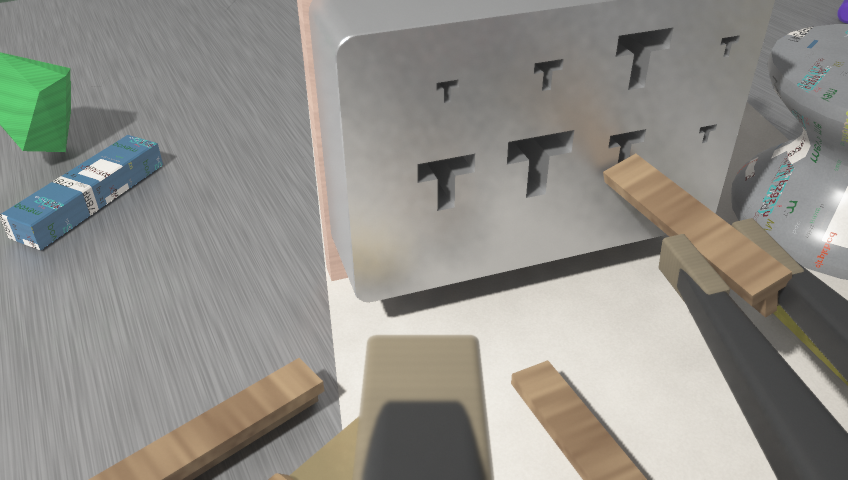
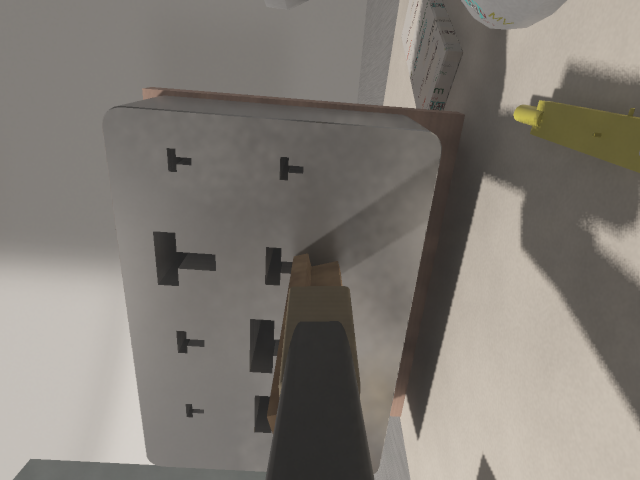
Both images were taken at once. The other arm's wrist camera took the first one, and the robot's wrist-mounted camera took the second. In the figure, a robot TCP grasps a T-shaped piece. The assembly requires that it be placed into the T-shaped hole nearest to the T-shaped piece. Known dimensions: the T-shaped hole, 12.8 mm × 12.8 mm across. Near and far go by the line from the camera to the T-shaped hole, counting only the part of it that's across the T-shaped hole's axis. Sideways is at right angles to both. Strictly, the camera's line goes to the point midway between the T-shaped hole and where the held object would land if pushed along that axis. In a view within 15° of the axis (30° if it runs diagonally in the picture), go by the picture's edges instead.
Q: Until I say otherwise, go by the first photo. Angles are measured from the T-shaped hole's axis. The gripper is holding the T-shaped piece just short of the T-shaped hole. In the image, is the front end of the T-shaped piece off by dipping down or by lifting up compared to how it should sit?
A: down
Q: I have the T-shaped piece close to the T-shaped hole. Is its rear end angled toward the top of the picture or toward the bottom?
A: Top
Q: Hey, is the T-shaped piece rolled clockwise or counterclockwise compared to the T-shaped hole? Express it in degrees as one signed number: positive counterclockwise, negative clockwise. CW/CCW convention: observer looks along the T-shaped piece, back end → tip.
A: 18
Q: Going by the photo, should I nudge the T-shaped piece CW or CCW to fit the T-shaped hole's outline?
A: Nudge it 18° CW.
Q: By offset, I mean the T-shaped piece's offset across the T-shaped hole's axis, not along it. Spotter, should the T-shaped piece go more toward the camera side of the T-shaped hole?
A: Yes
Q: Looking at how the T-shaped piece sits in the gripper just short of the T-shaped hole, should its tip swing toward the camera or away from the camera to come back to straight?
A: Its tip should swing 3° away from the camera.
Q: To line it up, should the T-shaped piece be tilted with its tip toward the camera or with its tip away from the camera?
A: Tilt it 3° with its tip away from the camera.
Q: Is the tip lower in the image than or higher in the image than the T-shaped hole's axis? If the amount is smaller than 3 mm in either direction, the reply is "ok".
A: lower
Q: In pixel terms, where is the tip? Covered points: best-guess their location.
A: [621, 177]
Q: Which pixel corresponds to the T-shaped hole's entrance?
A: [625, 150]
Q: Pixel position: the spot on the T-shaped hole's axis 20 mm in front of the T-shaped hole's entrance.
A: [660, 182]
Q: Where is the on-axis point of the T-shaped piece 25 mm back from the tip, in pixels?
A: [671, 217]
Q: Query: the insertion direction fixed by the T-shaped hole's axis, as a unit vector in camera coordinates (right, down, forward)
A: [-0.32, -0.57, 0.75]
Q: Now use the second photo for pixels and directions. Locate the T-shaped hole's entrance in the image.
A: [286, 267]
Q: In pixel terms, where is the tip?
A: [319, 270]
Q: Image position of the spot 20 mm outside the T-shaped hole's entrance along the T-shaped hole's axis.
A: [281, 304]
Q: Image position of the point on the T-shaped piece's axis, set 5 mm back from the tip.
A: [319, 277]
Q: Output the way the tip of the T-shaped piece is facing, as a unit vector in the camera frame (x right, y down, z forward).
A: [0.00, -0.32, 0.95]
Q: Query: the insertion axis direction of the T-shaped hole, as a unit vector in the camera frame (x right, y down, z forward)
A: [0.00, -0.40, 0.91]
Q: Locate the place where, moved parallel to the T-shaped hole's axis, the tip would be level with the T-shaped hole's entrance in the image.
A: [319, 269]
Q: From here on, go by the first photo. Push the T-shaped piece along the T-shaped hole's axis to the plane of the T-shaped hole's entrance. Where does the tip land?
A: [620, 176]
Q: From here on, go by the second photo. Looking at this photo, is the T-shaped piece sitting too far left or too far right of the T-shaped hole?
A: It's sitting too far right.
